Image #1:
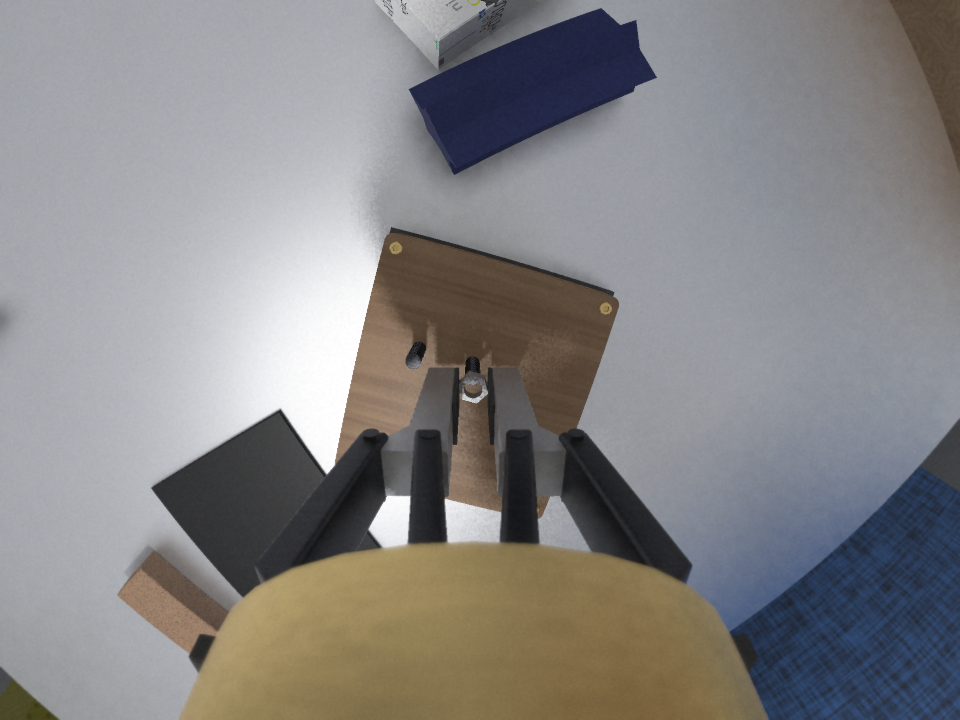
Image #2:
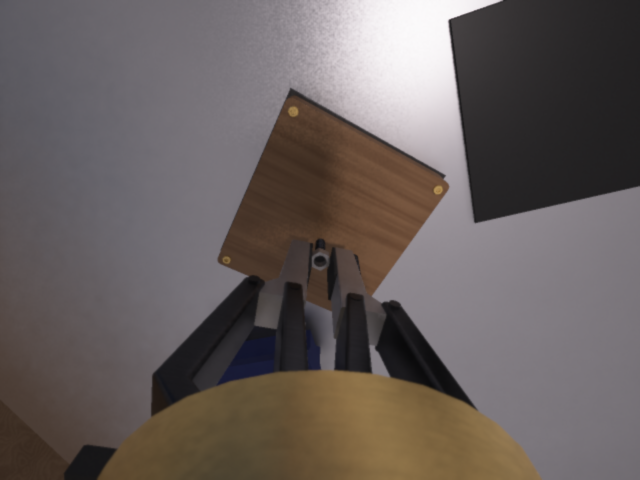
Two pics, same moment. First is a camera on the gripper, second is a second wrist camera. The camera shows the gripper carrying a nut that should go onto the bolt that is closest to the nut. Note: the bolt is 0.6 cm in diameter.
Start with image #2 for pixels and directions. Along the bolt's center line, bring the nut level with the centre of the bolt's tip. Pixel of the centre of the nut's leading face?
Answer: (319,256)

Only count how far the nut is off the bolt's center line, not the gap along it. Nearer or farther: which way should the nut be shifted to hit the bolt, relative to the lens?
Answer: Farther

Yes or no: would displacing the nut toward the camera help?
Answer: No

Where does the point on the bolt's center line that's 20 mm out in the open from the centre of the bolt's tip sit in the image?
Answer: (318,281)

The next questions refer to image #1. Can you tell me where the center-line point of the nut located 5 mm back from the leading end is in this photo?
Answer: (473,389)

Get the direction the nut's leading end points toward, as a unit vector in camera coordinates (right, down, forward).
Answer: [0.04, -0.29, 0.96]

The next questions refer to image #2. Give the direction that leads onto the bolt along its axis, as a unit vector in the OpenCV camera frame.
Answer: [0.02, -0.45, 0.89]

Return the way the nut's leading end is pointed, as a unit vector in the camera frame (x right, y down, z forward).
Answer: [-0.02, -0.42, 0.91]

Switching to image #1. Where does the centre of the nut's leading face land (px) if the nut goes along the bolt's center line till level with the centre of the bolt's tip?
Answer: (473,384)

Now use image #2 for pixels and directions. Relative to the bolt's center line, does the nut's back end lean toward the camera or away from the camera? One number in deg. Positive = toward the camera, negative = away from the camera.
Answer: +2

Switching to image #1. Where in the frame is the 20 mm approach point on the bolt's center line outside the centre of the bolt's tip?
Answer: (472,395)

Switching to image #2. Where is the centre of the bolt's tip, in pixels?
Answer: (319,260)

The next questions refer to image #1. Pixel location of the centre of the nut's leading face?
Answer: (473,384)

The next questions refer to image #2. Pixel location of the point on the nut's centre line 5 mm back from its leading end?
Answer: (320,261)

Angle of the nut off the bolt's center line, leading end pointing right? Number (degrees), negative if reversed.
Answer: -2

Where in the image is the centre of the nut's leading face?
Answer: (319,256)

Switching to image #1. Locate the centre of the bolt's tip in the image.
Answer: (472,377)
